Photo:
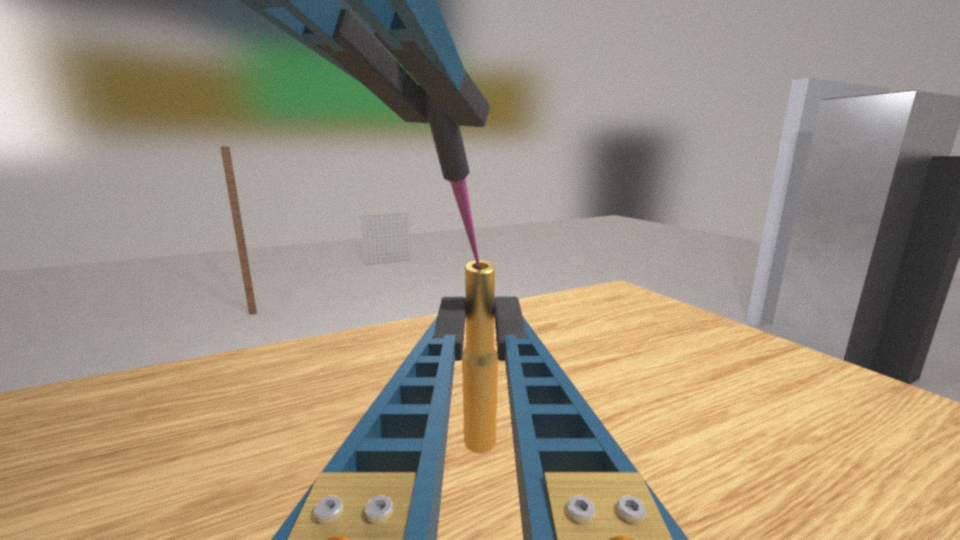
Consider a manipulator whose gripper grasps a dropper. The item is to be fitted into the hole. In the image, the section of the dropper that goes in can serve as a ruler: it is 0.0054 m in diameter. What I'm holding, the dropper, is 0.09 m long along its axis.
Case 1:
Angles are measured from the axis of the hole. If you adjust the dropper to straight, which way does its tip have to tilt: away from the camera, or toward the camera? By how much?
Toward the camera, 9 degrees

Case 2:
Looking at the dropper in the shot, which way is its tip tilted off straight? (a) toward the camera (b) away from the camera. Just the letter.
b

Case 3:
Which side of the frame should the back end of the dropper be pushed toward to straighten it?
Right

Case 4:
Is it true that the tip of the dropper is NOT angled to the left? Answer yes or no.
yes

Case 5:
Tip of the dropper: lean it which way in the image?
Left
